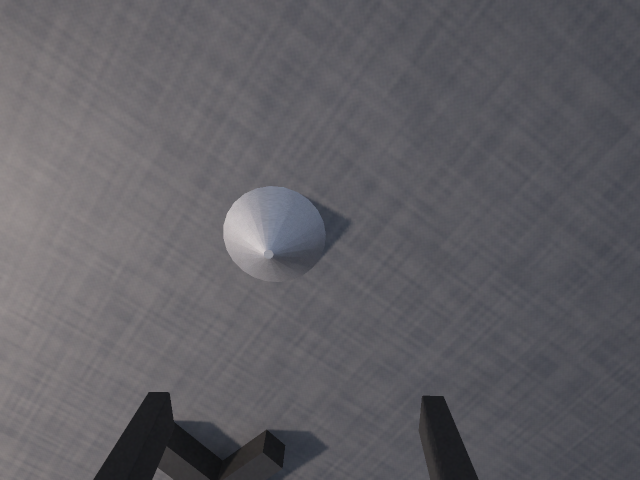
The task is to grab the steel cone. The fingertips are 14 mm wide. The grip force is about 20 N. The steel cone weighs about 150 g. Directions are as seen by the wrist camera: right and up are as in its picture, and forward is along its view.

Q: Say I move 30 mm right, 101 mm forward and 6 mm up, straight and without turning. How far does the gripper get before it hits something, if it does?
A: All the way

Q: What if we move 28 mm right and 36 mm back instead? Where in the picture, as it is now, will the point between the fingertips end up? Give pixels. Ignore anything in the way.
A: (410, 473)

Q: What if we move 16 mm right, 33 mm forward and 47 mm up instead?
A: (343, 253)
